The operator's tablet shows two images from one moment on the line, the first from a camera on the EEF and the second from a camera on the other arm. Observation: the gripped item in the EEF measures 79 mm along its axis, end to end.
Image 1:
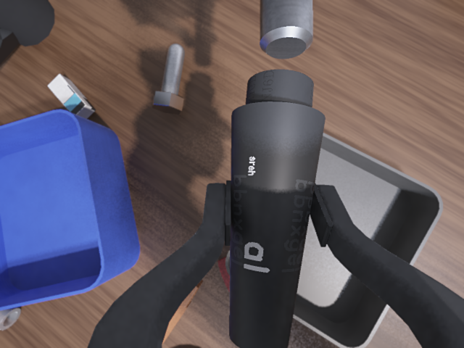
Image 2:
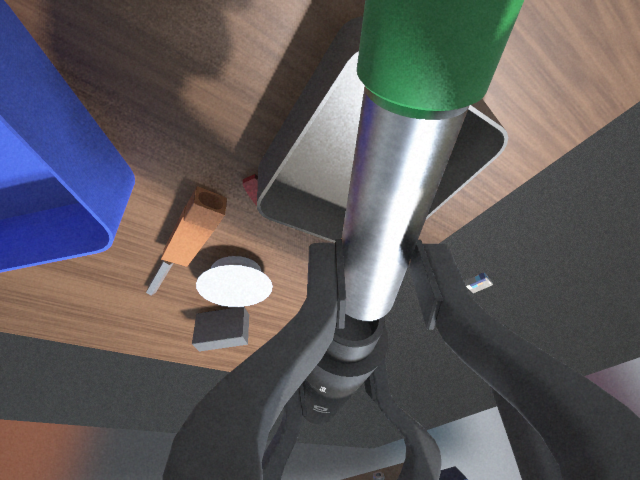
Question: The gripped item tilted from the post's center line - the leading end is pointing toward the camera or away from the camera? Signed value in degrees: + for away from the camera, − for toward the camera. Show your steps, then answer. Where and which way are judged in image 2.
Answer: Leading end at (351, 314)
50 mm back along its center line: (327, 379)
If it were straight, that would be at (336, 377)
The difference has a component of 5.0 px toward the camera
At about 2.41 px/mm, that's 5.0 / 2.41 = 2.1 mm
Its tail end leans asin(2.1 / 50) = 2° that way, so its leading end points away from the camera
=> 2

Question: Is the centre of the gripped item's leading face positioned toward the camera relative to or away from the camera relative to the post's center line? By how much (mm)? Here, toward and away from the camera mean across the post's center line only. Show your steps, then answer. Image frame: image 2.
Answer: Image 2: leading end at (351, 314), post at (362, 297)
Image 1: leading end at (279, 84), post at (285, 48)
Let g be the gap along the axis, d the offset away from image 2's camera, and s the offset to the right in image 2
s ≈ -2.1 mm
In image 2 it looks 6.1 mm out along the axis: 0.56 g - 0.83 d - 0.01 s = 6.1
In image 1 it looks 10.5 mm out along the axis: 0.87 g + 0.48 d - 0.14 s = 10.5
Solving: g = 11.5 mm, d = 0.4 mm
=> away, 0.4 mm

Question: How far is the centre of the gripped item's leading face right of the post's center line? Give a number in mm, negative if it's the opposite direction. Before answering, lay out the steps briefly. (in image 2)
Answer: Leading end at (351, 314), post at (362, 297)
Gap along the axis ≈ 11.5 mm
Pushed straight on, it lands at (356, 294)
Its miss has a component of 7.4 px left
Scale that way ≈ 3.55 px/mm
Offset = 7.4 / 3.55 = 2.1 mm
=> -2.1
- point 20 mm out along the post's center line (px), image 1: (285, 108)
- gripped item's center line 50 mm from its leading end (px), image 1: (266, 240)
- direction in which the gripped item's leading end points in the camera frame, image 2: [0.13, -0.67, -0.73]
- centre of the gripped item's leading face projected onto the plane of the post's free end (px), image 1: (280, 51)
